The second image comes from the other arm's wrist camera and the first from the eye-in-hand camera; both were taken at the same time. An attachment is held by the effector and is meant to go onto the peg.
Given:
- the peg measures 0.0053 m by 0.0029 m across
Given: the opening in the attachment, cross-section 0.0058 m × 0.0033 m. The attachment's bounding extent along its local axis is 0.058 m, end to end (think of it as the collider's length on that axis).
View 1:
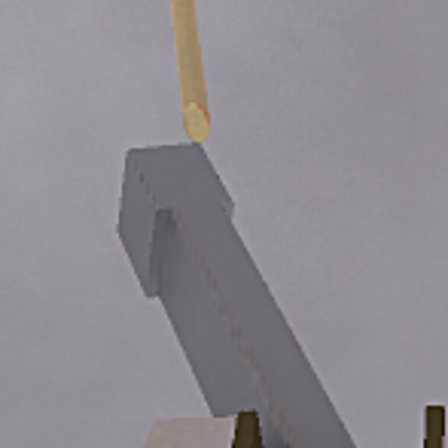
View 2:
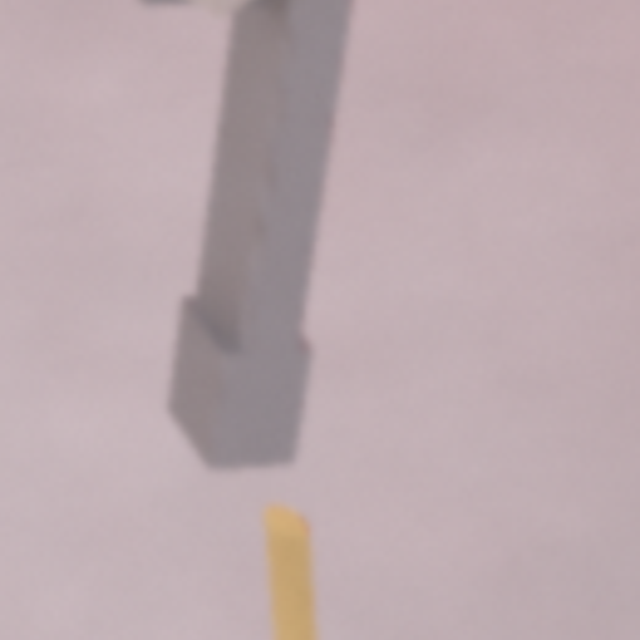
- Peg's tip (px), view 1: (197, 124)
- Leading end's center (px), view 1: (158, 187)
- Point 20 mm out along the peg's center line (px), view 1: (211, 247)
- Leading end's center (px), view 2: (230, 438)
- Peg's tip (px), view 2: (286, 518)
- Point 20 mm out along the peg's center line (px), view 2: (272, 320)
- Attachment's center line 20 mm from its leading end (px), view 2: (262, 211)
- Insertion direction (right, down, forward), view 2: [0.04, 0.74, 0.67]
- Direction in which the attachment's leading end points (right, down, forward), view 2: [-0.15, 0.82, 0.55]
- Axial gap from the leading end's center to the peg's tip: 10.2 mm
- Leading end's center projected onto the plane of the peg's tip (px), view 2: (238, 536)
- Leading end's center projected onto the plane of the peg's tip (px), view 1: (154, 127)

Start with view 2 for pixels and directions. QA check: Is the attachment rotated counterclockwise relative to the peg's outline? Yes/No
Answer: No

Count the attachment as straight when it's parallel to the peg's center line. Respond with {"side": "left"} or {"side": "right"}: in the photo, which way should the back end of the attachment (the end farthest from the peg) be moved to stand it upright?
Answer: {"side": "left"}

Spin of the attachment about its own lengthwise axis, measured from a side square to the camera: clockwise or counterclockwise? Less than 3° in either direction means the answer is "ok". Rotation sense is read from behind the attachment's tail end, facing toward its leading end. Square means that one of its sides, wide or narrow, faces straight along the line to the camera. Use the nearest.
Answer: Counterclockwise

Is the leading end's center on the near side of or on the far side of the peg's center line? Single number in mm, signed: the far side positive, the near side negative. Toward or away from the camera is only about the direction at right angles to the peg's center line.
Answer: -2.0

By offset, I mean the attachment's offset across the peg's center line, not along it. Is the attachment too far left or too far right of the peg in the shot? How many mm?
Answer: Left, 4.1 mm

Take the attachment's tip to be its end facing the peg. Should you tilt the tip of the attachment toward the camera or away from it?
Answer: away

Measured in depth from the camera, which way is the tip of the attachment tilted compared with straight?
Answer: Toward the camera
